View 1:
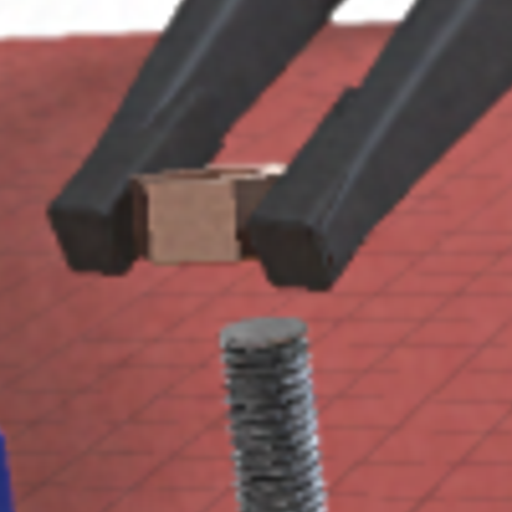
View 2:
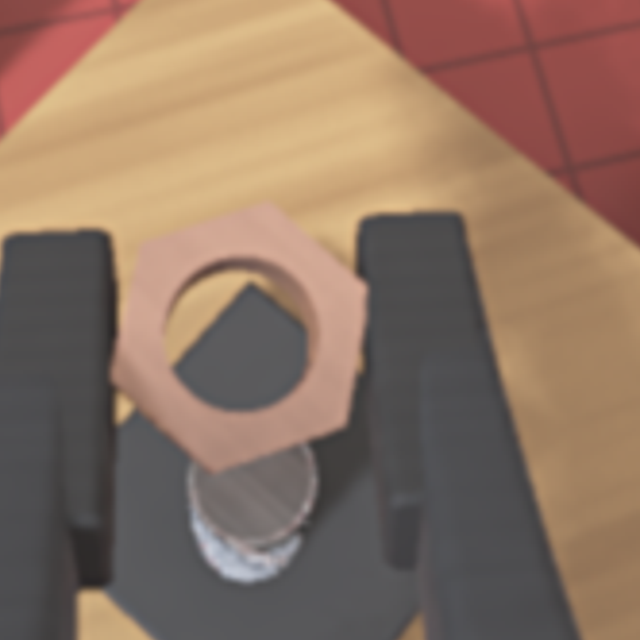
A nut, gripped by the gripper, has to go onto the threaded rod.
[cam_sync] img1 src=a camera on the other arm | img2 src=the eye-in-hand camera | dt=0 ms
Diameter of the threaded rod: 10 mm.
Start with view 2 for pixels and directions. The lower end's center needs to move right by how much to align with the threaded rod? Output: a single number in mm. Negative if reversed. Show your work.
Lower end at [236, 344], threaded rod at [252, 478]
Gap along the axis ≈ 10.3 mm
Pushed straight on, it lands at [236, 372]
Its miss has a component of 19.0 px left
Scale that way ≈ 12.96 px/mm
Offset = 19.0 / 12.96 = 1.5 mm
Answer: 1.5

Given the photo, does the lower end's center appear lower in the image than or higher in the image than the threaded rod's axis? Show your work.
Lower end at [236, 344], threaded rod at [252, 478]
Gap along the axis ≈ 10.3 mm
Pushed straight on, it lands at [236, 372]
Its miss has a component of 105.4 px up in the image
Scale that way ≈ 13.15 px/mm
Offset = 105.4 / 13.15 = 8.0 mm
Answer: higher

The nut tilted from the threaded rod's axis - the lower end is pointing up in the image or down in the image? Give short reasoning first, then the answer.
Lower end at [236, 344]
10 mm back along its center line: [243, 331]
If it were straight, that would be at [237, 312]
The difference has a component of 18.1 px down in the image
At about 14.83 px/mm, that's 18.1 / 14.83 = 1.2 mm
Its tail end leans asin(1.2 / 10) = 7° that way, so its lower end points up in the image
Answer: up
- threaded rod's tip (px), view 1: [262, 328]
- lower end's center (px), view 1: [218, 254]
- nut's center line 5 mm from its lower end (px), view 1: [215, 207]
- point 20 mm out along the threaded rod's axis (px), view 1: [243, 147]
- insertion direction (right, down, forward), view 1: [0.12, 0.96, 0.24]
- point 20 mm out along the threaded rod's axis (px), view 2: [256, 435]
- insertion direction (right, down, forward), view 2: [-0.07, 0.39, 0.92]
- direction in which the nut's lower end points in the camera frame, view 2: [-0.11, 0.28, 0.95]
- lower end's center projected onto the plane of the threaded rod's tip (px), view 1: [229, 349]

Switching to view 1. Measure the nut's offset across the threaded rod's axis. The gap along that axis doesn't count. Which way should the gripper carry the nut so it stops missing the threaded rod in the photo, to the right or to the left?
It should carry it to the right.

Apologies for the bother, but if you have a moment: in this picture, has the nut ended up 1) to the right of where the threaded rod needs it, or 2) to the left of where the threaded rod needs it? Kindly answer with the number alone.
2
